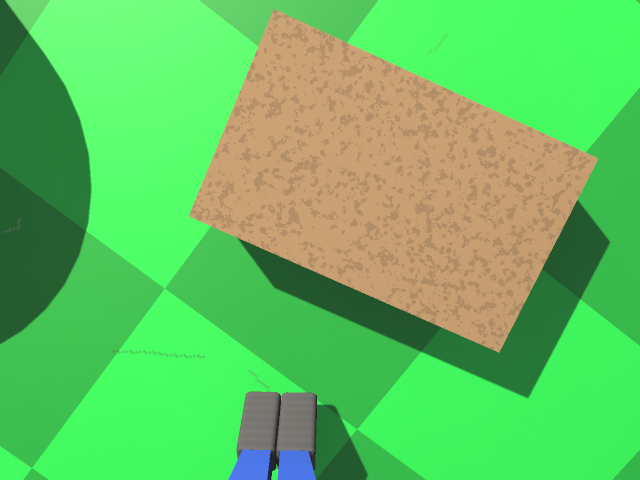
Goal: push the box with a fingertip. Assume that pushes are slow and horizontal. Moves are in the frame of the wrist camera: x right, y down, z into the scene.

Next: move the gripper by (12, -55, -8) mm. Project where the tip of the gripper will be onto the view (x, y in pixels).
(332, 168)

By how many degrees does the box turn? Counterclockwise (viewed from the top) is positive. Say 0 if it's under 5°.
-18
